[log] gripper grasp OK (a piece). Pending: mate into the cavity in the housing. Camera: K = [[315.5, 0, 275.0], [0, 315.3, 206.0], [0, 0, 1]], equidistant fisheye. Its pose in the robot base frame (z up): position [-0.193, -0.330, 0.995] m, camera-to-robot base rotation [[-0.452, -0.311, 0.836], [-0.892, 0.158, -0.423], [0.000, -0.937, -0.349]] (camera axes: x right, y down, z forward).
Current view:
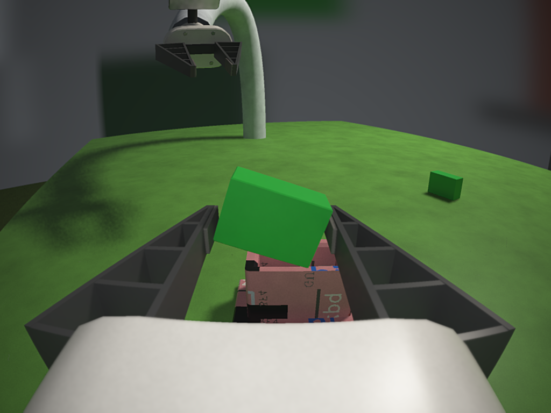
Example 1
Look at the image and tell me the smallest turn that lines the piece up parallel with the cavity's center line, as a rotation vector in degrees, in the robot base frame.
[-17, 8, 0]
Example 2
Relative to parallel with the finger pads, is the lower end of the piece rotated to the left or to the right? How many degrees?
18.5 deg left
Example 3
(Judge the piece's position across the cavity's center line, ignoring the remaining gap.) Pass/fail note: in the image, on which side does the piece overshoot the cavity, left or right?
Left
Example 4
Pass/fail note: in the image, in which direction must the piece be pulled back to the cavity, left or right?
Right
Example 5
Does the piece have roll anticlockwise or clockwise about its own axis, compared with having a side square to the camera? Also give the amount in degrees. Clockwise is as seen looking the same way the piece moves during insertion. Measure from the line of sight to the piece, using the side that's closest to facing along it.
6.8 deg anticlockwise
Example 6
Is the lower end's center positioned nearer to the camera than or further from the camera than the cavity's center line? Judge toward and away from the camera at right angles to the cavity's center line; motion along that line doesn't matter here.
Nearer
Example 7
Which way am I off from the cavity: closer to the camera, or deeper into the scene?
Closer to the camera.
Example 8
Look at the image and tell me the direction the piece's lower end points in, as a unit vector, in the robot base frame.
[0.14, 0.28, -0.95]
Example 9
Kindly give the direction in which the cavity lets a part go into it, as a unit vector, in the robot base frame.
[0.00, 0.00, -1.00]
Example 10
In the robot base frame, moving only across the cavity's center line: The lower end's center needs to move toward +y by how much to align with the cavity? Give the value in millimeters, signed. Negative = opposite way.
-30
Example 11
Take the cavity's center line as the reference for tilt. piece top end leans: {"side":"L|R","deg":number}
{"side":"R","deg":18.5}
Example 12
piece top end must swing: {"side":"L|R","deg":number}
{"side":"L","deg":18.5}
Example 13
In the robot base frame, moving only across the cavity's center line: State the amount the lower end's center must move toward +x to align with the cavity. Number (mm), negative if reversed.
13
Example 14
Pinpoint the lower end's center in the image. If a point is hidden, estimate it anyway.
(261, 244)
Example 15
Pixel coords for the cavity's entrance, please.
(300, 253)
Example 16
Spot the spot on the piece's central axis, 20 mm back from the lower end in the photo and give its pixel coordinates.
(275, 207)
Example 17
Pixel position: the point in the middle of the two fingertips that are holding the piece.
(270, 216)
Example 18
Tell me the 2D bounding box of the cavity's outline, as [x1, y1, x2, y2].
[257, 243, 344, 264]
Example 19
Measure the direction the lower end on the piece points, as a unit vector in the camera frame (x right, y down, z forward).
[-0.32, 0.89, 0.33]
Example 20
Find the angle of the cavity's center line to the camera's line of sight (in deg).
61.0
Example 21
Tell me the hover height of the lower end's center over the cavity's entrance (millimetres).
19
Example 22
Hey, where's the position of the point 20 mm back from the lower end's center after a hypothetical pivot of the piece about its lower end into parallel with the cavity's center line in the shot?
(261, 205)
